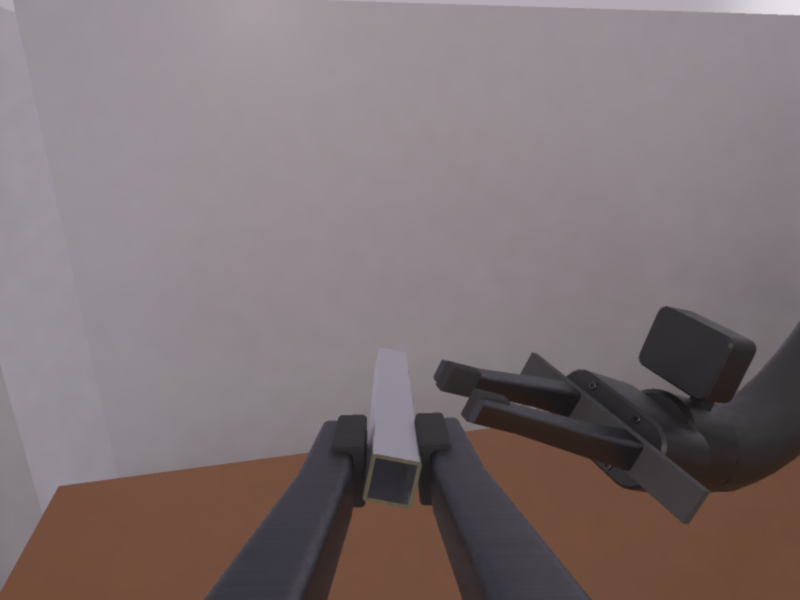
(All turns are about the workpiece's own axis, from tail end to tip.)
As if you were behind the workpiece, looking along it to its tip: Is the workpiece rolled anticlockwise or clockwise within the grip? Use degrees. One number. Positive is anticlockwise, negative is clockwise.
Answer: -13
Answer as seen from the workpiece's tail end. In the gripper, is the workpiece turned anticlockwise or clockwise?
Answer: Clockwise
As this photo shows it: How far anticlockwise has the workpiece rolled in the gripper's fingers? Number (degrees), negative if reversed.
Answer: -13
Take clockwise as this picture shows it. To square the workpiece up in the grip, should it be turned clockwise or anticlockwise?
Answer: Anticlockwise
